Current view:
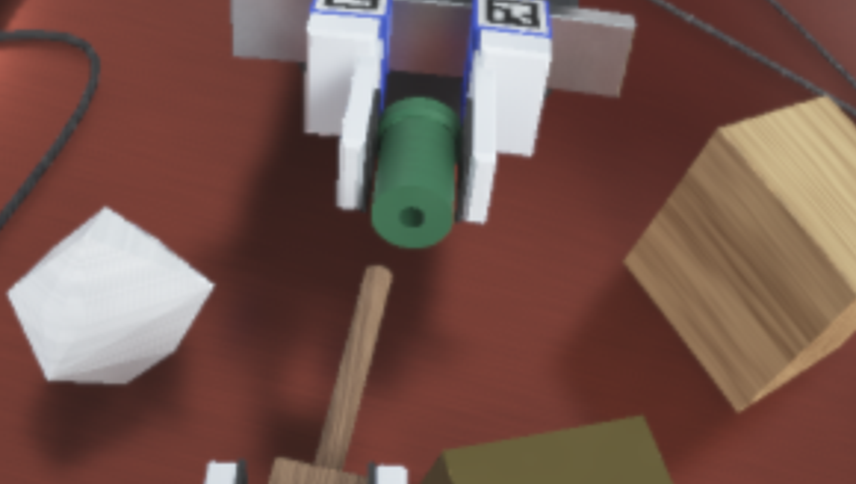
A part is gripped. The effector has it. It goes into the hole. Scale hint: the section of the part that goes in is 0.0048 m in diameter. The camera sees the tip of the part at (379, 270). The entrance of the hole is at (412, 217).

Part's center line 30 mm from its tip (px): (340, 422)
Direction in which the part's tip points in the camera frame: [0.23, -0.88, 0.43]
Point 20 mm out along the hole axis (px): (405, 293)
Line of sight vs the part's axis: 62°
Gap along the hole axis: 11 mm
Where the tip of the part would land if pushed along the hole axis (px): (384, 231)
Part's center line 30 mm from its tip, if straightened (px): (364, 399)
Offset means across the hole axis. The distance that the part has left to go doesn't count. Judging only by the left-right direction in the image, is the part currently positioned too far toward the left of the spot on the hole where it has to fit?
Yes
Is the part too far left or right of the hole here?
left
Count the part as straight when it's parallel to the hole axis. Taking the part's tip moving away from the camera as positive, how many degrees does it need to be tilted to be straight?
18°
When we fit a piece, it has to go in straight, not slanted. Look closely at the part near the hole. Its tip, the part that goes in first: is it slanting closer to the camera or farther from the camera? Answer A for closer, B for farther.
A
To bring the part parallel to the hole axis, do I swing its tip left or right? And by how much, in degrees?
Left, 7°
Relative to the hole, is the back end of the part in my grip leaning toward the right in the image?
No
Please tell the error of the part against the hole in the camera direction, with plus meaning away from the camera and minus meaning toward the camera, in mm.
+4 mm
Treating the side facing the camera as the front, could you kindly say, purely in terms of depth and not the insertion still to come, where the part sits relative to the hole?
Behind it
